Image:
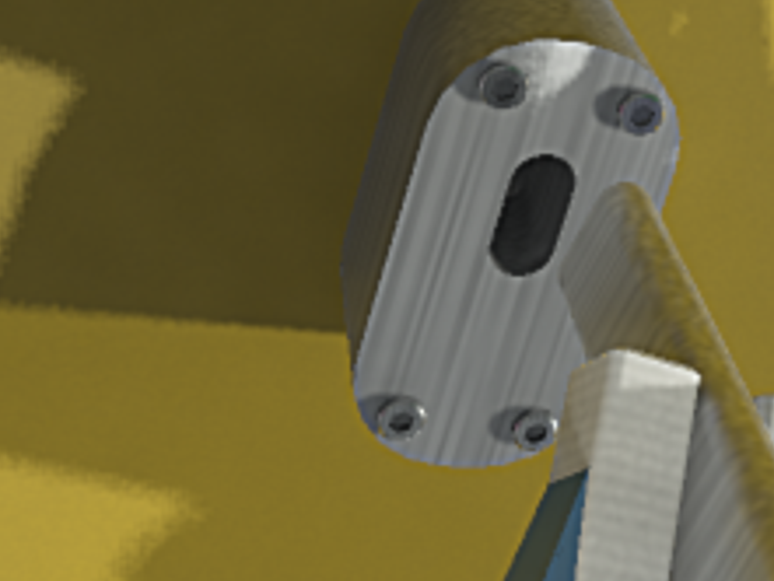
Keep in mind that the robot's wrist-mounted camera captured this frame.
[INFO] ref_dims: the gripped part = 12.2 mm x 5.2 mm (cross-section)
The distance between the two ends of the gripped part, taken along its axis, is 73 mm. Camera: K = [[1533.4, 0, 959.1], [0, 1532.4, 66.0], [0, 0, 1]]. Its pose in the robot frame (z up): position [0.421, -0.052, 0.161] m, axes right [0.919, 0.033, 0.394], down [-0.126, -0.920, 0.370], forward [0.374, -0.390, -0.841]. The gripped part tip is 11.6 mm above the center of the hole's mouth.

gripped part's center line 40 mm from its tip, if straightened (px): [717, 504]

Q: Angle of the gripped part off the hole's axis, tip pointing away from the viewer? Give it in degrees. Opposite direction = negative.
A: 0.0
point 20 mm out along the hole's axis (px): [569, 320]
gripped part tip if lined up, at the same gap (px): [552, 273]
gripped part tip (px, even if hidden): [603, 237]

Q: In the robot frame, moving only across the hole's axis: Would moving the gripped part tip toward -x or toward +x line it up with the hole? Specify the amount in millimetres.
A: -x, 5 mm

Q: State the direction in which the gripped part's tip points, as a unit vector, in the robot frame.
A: [0.00, 0.00, -1.00]
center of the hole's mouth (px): [532, 216]

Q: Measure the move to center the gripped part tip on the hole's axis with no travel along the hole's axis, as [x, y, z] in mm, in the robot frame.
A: [-4.7, -2.8, 0.0]

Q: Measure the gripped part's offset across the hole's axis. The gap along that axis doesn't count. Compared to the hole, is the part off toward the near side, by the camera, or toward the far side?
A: Toward the near side, 2 mm.
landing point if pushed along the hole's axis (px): [579, 182]
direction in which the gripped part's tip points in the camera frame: [-0.39, -0.37, 0.84]

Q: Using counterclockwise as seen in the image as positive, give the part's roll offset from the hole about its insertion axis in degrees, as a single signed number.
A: -11.1

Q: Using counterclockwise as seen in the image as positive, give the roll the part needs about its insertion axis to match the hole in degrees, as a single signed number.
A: 11.1
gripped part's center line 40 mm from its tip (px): [717, 504]
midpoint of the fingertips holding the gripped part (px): [708, 391]
